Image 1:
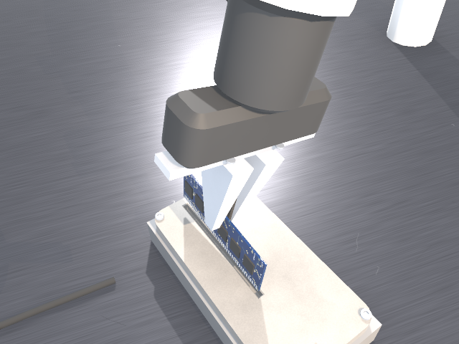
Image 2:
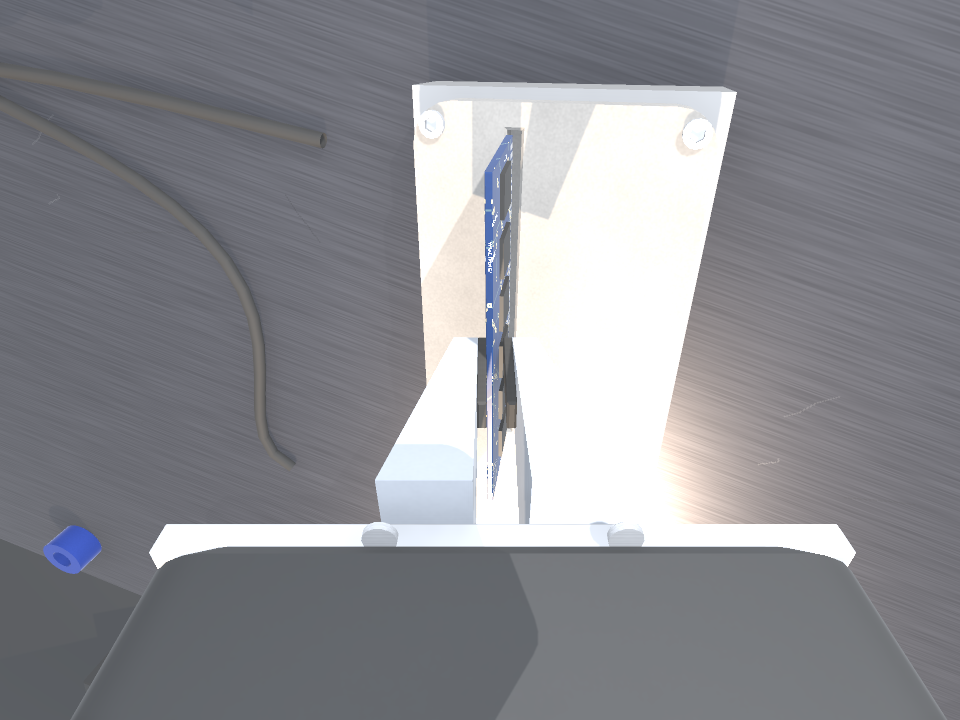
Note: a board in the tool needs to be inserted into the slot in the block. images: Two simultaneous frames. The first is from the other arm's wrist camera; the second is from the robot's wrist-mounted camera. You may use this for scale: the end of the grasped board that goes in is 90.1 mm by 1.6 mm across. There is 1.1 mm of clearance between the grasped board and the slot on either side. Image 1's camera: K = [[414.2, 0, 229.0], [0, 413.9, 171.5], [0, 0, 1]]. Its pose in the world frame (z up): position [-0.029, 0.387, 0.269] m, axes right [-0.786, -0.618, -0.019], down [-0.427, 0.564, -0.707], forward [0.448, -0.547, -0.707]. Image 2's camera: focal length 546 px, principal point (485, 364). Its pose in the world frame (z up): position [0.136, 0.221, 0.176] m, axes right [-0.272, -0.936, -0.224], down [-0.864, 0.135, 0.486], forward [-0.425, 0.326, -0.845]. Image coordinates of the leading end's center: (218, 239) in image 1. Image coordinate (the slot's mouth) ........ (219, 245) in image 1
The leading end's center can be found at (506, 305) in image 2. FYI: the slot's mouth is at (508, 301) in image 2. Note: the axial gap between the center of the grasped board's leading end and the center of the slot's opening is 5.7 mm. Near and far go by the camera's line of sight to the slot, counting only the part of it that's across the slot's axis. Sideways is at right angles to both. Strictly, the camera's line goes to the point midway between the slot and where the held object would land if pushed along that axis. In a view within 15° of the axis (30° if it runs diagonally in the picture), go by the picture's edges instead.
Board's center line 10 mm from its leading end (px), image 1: (219, 230)
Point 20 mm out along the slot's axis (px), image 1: (218, 228)
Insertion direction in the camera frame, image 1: [0.02, 0.71, 0.71]
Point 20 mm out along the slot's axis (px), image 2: (494, 331)
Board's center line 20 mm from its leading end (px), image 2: (496, 343)
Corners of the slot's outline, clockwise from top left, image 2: (506, 131), (521, 132), (510, 429), (499, 428)
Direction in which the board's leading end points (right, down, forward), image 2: [0.16, -0.56, 0.81]
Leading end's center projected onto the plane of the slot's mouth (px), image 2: (510, 297)
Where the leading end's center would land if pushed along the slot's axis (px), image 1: (218, 244)

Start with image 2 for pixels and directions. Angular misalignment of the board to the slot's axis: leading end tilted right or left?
Left

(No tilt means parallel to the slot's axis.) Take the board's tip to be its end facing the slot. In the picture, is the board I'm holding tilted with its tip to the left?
Yes

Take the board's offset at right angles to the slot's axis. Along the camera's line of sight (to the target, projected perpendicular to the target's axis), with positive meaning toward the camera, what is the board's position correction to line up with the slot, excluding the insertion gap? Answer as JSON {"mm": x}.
{"mm": -1}

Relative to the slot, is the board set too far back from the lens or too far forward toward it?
Too far forward toward the lens, 1 mm.

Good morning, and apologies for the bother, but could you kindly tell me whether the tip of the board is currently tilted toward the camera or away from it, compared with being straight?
Toward

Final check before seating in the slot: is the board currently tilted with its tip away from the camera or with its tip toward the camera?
It is tilted with its tip 3° toward the camera.

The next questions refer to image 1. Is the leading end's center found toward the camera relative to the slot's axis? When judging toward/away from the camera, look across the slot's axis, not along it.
No

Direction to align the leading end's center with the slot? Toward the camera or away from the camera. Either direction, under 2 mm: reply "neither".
neither
